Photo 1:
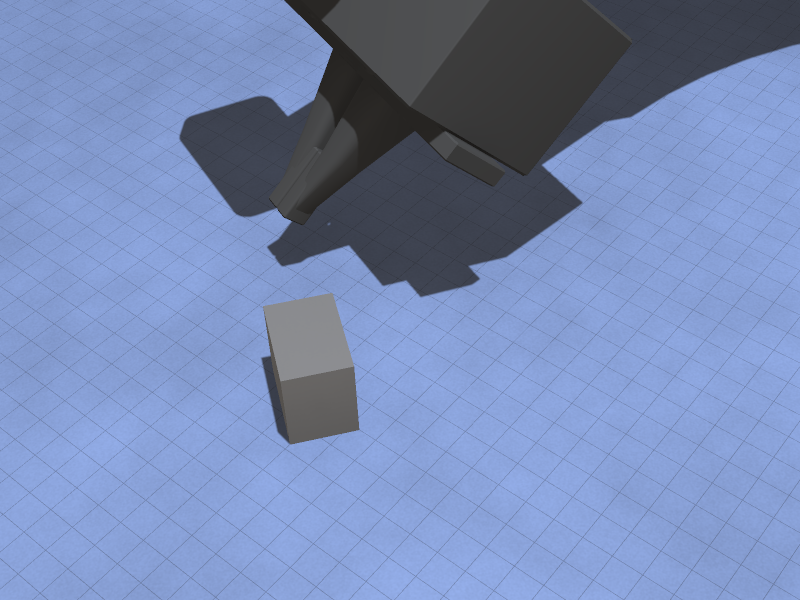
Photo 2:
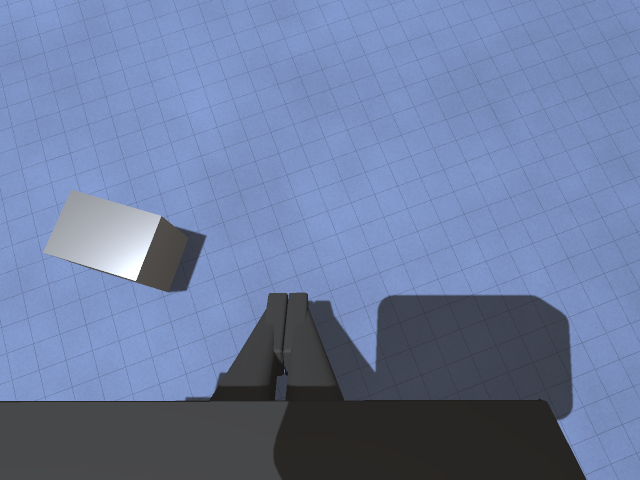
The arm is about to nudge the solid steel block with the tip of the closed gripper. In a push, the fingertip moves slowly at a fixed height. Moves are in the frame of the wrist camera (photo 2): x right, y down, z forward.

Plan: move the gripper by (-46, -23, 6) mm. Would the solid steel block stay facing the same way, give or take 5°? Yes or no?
No

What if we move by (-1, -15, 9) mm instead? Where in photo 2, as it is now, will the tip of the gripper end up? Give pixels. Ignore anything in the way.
(289, 253)

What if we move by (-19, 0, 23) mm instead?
(238, 294)
